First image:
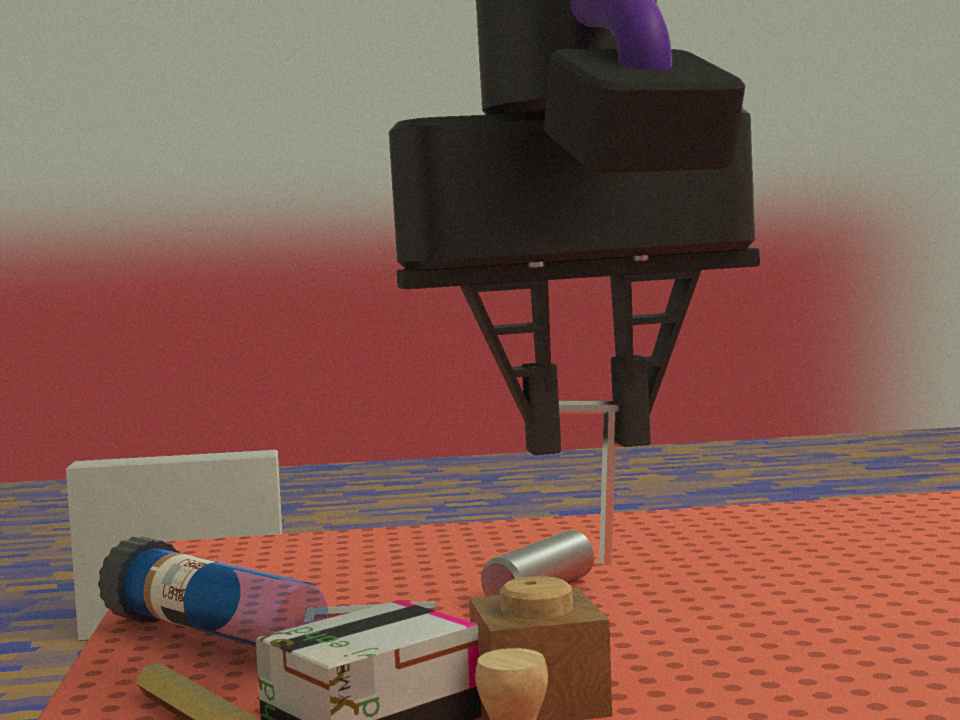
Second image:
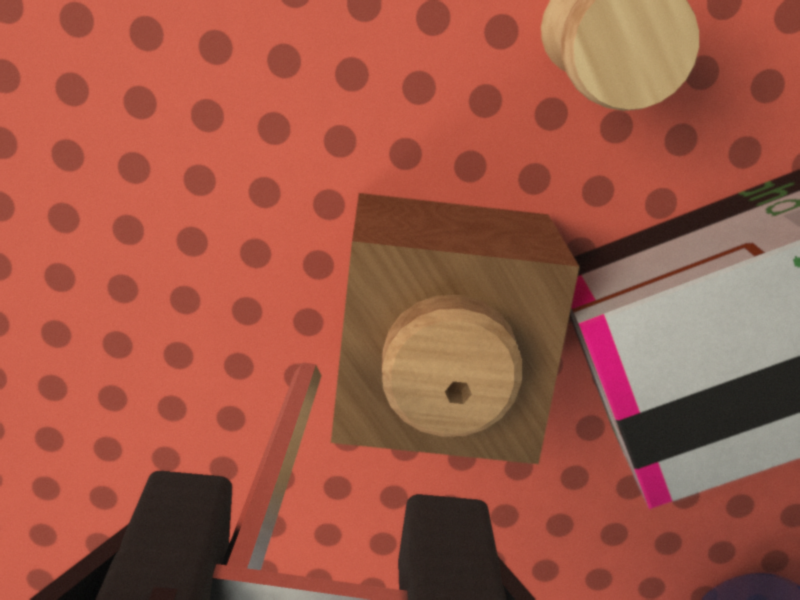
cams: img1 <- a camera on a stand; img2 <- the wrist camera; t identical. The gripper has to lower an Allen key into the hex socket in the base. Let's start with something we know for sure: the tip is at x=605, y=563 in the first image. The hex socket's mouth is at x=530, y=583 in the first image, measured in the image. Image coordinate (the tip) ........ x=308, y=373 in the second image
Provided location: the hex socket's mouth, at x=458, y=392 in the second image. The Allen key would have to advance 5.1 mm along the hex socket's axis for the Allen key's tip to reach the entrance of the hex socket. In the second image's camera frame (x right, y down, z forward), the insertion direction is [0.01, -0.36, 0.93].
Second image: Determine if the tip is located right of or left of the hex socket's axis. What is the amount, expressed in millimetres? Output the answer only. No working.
24.6 mm left

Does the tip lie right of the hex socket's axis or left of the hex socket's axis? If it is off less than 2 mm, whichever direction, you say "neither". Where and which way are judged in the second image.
Left

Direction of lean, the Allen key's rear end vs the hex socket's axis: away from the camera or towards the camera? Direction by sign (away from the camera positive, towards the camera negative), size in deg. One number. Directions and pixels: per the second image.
-0.5

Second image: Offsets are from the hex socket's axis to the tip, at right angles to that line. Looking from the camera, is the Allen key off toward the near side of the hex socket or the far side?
Near side

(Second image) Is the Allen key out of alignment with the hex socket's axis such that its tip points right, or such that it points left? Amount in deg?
3.6° right

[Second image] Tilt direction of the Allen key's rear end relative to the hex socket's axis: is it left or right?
Left
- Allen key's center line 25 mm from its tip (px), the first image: x=607, y=489
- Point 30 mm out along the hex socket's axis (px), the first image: x=526, y=493
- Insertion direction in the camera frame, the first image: [0.04, 0.99, 0.09]
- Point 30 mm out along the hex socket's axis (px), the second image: x=473, y=495
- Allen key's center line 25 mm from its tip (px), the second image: x=280, y=454
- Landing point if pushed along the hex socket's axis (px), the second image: x=311, y=359
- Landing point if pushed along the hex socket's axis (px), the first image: x=606, y=578

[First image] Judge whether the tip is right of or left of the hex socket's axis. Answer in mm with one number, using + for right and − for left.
25.1

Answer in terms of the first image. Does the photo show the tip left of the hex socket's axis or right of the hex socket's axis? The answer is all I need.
Right

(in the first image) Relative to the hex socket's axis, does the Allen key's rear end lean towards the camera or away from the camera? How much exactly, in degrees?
0.7° away
